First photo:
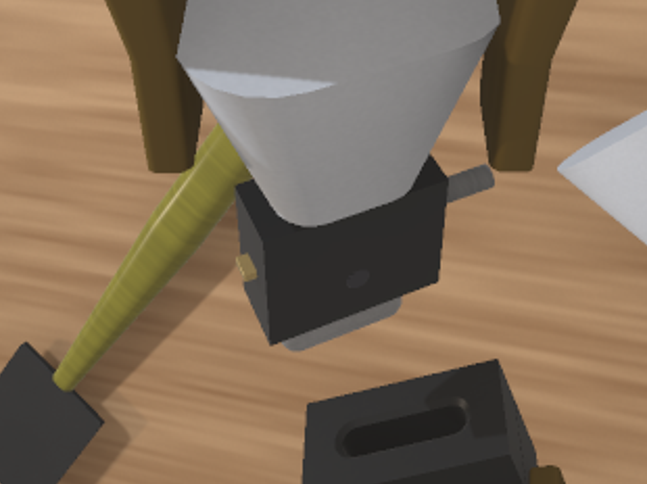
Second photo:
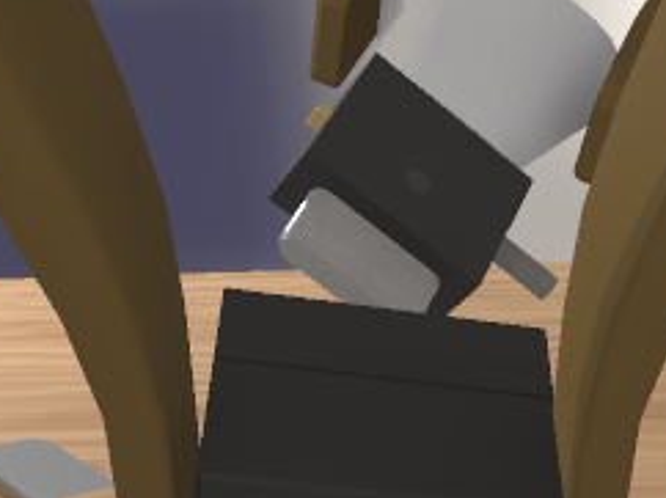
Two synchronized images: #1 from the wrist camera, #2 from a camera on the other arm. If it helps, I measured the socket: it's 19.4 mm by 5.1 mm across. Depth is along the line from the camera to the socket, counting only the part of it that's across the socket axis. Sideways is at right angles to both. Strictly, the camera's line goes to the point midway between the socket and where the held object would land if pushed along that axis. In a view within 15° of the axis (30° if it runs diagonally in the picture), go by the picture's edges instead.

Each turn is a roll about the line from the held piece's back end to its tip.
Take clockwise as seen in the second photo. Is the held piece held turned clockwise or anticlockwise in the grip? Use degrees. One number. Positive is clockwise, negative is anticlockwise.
24
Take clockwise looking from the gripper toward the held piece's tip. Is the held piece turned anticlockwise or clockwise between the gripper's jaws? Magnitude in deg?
anticlockwise, 24°
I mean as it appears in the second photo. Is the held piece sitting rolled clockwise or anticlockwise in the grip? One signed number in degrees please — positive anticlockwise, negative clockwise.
-24
